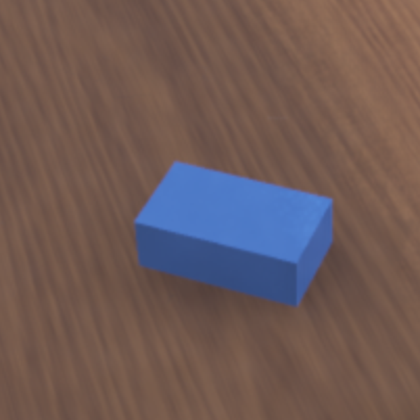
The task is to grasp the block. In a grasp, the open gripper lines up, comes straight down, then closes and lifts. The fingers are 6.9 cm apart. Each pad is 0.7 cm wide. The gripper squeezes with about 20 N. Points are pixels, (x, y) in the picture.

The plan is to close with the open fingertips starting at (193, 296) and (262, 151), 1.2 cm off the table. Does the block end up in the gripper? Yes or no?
Yes
